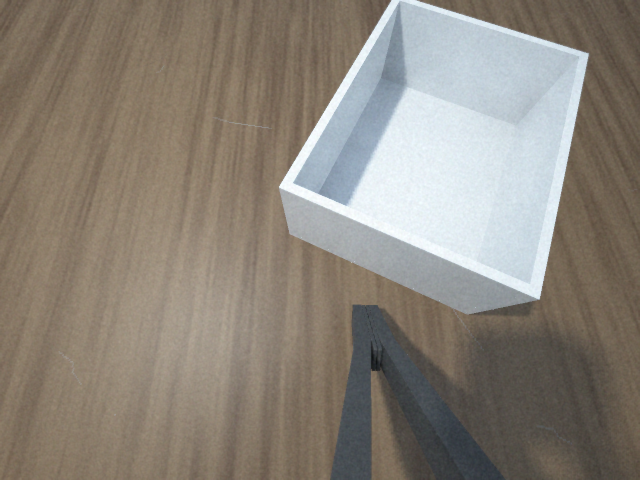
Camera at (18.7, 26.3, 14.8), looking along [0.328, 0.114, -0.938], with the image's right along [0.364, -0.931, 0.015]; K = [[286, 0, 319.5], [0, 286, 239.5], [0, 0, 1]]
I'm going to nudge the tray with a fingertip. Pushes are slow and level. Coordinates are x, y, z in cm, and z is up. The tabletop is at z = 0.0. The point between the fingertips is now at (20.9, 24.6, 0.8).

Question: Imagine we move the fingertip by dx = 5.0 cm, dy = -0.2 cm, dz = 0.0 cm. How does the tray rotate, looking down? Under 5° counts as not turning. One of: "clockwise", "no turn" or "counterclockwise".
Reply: no turn

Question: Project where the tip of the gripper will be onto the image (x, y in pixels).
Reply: (397, 226)

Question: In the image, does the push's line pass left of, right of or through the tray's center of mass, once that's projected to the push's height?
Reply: Through it

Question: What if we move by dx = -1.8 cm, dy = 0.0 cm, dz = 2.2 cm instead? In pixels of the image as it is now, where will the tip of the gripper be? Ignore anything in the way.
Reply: (359, 352)
